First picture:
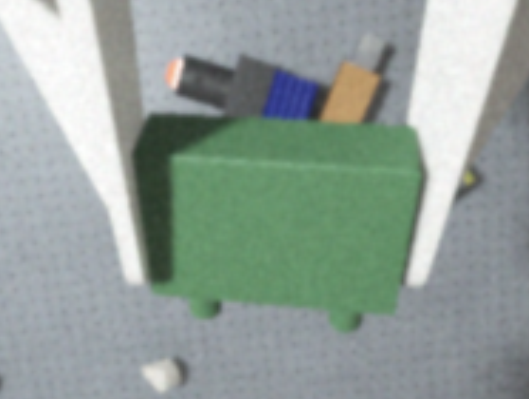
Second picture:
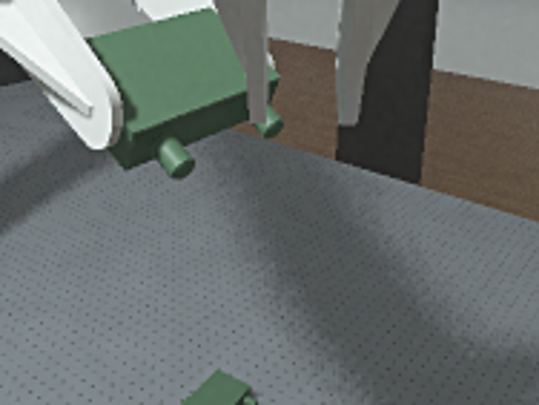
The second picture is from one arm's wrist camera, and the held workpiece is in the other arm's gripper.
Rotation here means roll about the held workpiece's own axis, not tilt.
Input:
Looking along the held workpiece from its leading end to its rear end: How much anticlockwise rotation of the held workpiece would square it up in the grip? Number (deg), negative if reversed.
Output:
-7

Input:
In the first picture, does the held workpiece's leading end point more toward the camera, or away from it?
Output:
Away

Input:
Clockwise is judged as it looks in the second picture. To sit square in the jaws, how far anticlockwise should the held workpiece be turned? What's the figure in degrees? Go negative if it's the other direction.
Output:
-7

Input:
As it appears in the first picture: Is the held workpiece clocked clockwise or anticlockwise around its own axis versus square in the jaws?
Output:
Clockwise
